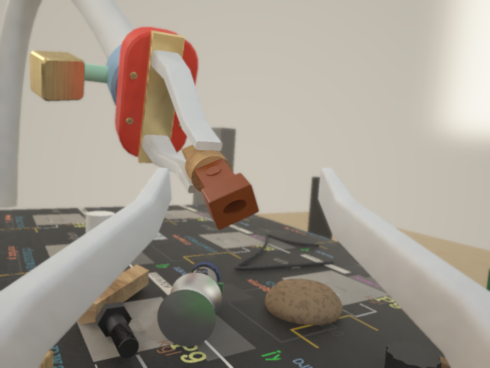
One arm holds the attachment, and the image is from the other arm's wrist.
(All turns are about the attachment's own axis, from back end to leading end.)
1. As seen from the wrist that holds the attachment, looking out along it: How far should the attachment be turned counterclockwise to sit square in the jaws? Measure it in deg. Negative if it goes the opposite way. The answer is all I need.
28

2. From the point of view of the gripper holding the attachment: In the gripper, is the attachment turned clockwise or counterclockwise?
Clockwise

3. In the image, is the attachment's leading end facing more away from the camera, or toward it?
Toward
